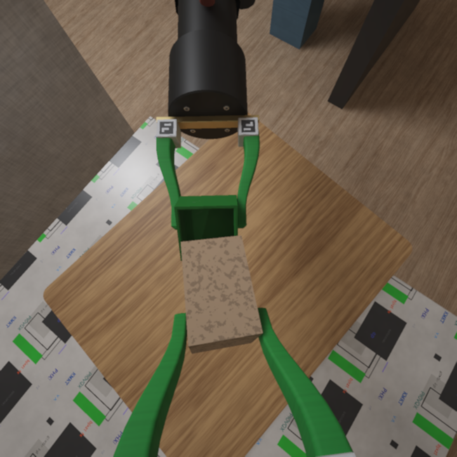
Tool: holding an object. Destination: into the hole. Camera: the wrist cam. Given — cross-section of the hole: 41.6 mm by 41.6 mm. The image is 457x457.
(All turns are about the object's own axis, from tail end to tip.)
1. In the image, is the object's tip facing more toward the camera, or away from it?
away
